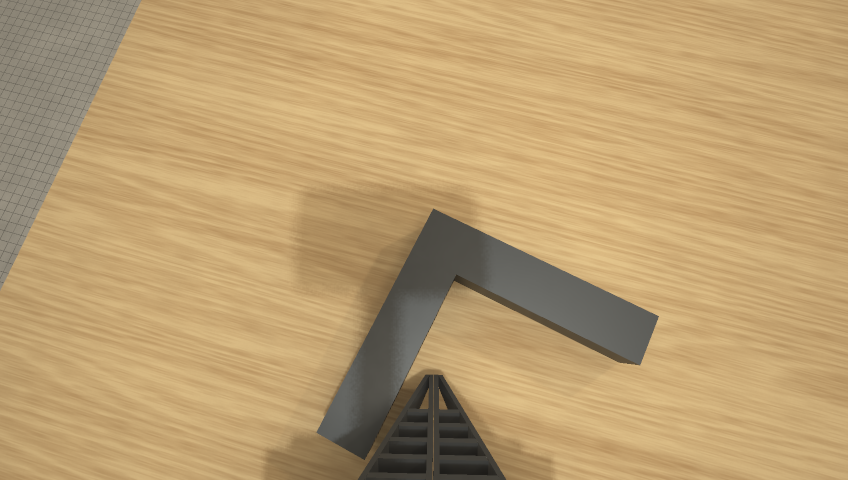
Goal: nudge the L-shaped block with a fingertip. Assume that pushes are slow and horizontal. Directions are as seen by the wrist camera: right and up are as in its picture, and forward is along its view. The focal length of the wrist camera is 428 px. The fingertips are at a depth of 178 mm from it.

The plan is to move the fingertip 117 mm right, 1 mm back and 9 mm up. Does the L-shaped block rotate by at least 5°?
No

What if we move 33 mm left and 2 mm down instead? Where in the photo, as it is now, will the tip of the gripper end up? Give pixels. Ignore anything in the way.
(355, 385)

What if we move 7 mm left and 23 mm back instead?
(415, 401)
